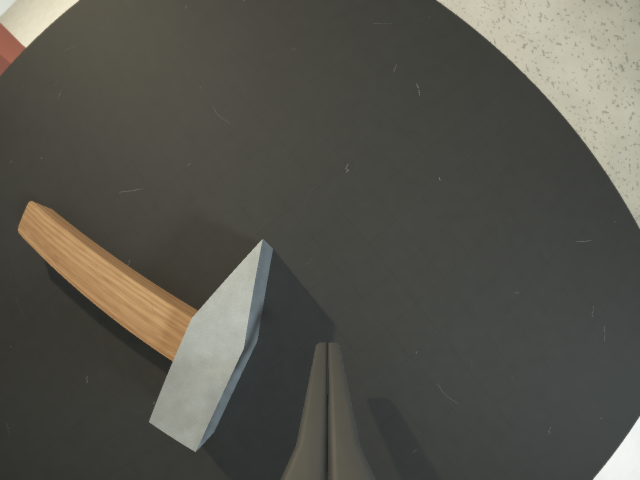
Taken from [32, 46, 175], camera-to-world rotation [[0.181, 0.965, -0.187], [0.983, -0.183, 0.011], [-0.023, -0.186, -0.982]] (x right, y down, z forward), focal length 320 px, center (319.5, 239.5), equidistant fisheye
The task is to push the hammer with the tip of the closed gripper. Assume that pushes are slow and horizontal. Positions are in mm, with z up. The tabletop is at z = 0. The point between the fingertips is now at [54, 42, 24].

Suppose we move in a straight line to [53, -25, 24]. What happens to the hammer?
It slides along with almost no turn.
